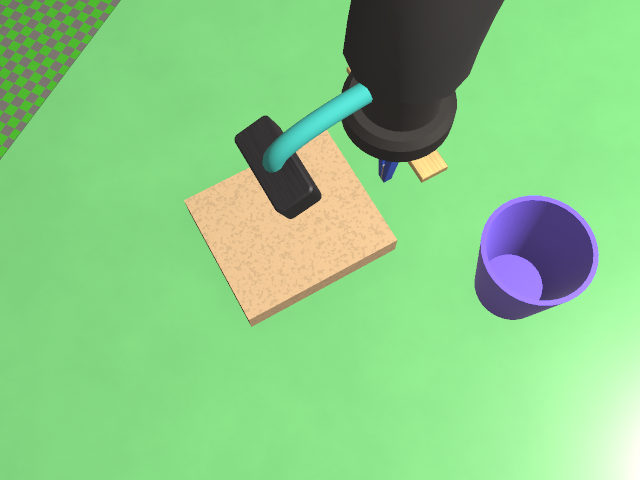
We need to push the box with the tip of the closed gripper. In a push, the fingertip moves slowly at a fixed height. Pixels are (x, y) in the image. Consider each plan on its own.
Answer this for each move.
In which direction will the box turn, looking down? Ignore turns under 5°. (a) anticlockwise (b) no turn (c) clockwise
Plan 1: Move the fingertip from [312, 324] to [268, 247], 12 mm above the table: c
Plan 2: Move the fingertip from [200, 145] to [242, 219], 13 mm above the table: a
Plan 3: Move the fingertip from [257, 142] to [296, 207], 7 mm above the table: c
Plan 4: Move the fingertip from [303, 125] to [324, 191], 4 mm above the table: c
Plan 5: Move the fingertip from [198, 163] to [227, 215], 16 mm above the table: a
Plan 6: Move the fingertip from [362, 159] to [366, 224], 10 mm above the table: c
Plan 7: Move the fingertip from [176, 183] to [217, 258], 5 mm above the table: a
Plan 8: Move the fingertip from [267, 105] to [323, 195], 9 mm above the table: c
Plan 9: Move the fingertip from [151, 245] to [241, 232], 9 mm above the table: b
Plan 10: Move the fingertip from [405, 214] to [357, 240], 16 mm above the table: c
